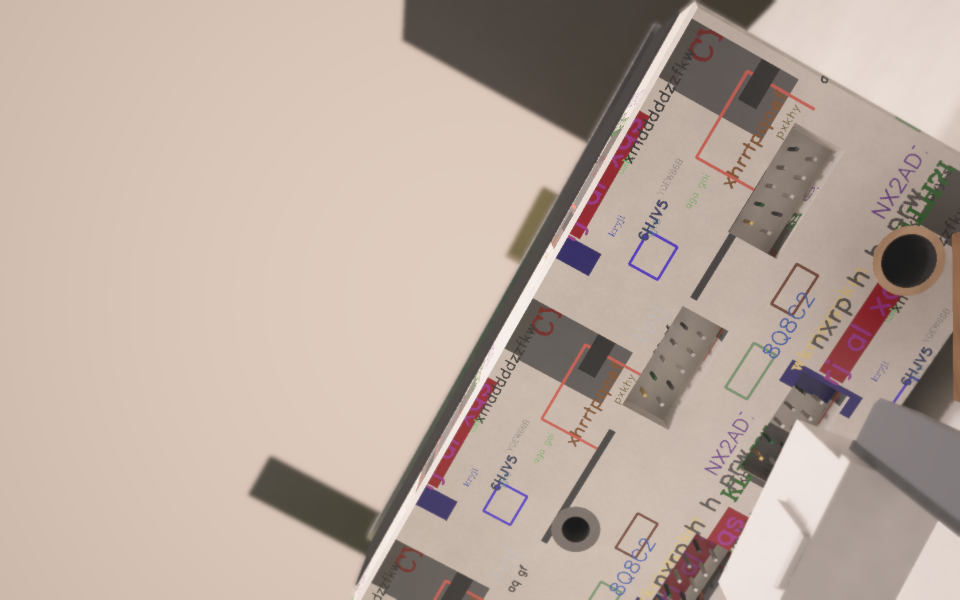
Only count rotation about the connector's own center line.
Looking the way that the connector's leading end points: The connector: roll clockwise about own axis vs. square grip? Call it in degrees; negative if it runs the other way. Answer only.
0

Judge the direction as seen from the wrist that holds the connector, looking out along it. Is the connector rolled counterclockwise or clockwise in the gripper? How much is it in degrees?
0 deg
